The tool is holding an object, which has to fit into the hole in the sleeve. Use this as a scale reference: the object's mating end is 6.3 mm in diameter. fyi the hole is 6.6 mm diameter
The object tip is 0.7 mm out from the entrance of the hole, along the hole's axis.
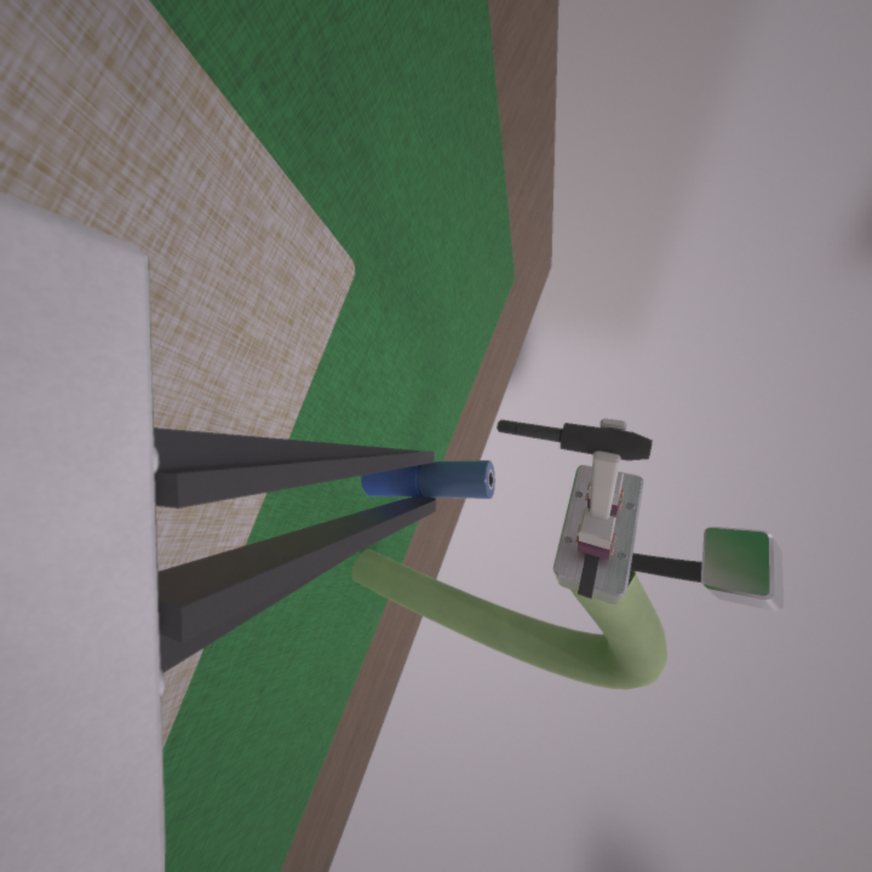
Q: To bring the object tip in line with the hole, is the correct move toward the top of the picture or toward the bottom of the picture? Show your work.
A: Tip at (498, 425), hole at (490, 479)
Gap along the axis ≈ 0.7 mm
Pushed straight in, it lands at (497, 425)
Its miss has a component of 53.6 px toward the top of the picture
Scale that way ≈ 2.18 px/mm
Offset = 53.6 / 2.18 = 24.6 mm
Answer: Down

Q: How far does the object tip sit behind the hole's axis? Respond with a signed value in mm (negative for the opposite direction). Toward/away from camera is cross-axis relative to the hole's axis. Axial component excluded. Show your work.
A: Tip at (498, 425), hole at (490, 479)
Gap along the axis ≈ 0.7 mm
Pushed straight in, it lands at (497, 425)
Its miss has a component of 8.1 px away from the viewer
Scale that way ≈ 0.5 px/mm
Offset = 8.1 / 0.5 = 16.2 mm
Answer: +16.2

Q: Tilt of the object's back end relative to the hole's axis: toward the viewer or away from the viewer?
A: Toward

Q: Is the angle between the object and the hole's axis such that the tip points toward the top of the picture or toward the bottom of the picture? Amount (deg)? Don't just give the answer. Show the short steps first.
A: Tip at (498, 425)
50 mm back along its center line: (613, 443)
If it were straight, that would be at (614, 419)
The difference has a component of 25.0 px toward the bottom of the picture
At about 2.37 px/mm, that's 25.0 / 2.37 = 10.5 mm
Its back end leans asin(10.5 / 50) = 12° that way, so its tip points toward the top of the picture
Answer: Up, 12°
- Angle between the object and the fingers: 90°
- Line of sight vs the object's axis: 72°
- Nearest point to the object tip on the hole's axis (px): (492, 479)
